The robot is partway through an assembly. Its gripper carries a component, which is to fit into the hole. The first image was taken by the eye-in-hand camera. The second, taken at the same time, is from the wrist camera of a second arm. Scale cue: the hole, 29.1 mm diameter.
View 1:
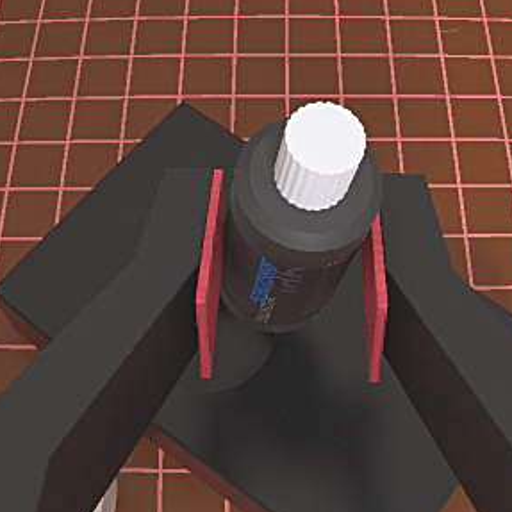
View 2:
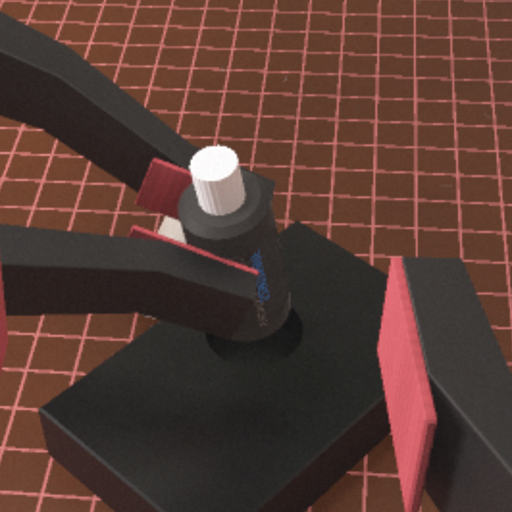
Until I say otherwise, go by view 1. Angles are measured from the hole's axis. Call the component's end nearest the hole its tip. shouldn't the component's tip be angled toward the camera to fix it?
yes
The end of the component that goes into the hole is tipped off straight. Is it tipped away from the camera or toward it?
away
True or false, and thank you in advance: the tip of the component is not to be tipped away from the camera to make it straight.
True
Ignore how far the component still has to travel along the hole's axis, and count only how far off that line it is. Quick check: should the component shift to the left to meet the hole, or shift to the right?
It should shift to the left.
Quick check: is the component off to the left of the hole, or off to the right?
It's off to the right.
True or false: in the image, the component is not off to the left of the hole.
True
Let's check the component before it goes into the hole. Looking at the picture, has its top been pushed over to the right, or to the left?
Right
